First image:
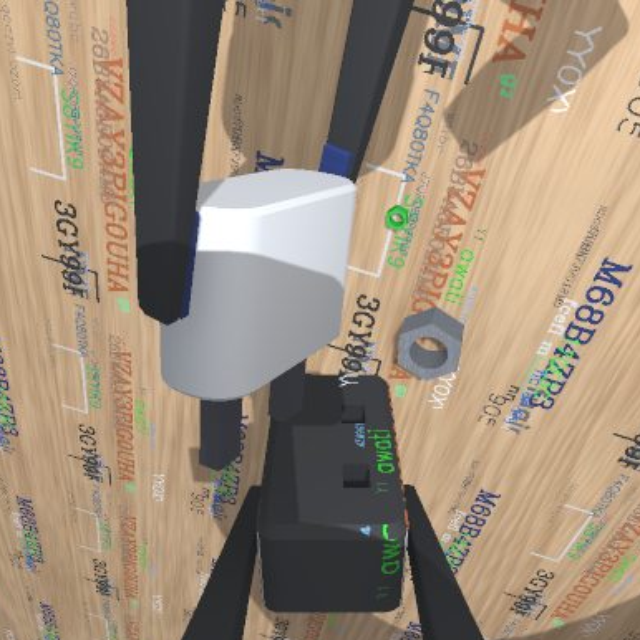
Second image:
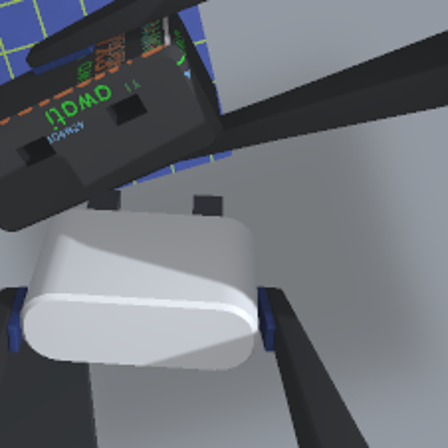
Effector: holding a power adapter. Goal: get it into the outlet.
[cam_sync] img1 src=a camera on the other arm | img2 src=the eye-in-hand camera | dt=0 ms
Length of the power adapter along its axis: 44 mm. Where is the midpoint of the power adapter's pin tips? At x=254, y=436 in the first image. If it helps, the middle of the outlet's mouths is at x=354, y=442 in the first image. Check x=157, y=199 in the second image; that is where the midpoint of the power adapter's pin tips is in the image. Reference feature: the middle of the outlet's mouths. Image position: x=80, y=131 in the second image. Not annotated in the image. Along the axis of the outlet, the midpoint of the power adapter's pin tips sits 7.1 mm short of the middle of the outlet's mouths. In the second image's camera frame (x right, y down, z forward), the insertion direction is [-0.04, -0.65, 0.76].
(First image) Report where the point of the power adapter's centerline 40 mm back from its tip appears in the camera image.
x=266, y=212

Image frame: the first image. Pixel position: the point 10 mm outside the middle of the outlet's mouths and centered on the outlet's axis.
x=355, y=399

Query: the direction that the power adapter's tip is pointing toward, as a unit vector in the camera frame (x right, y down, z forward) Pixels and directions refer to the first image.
[-0.11, 0.85, 0.51]

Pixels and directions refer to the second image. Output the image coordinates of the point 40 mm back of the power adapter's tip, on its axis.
x=140, y=321

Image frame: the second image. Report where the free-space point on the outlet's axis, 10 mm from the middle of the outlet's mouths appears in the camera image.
x=78, y=157

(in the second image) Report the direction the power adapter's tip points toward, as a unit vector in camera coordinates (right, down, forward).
[0.07, -0.60, 0.80]

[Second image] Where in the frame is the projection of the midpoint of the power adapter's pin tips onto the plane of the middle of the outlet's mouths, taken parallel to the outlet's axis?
x=156, y=180

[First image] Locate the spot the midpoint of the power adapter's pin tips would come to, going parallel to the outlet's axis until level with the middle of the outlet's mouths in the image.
x=257, y=467

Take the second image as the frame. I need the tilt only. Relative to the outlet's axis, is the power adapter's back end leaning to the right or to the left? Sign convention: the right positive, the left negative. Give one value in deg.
-6

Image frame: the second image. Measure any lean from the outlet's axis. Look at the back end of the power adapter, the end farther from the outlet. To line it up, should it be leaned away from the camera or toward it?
Away

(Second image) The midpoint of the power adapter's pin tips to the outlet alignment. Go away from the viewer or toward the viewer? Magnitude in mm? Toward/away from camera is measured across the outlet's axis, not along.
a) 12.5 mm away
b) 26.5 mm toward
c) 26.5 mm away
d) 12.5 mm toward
d

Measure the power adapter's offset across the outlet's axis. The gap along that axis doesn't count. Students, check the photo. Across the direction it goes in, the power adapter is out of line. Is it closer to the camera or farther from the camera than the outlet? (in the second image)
Farther

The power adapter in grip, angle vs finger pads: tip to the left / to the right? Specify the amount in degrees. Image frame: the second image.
right, 5 degrees

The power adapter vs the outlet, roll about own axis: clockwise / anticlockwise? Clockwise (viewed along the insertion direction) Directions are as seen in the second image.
clockwise

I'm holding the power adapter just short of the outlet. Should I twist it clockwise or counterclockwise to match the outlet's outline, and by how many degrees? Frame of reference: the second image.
Counterclockwise, 27 degrees.

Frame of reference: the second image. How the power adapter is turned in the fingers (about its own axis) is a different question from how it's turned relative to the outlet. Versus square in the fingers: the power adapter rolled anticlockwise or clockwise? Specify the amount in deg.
0 degrees
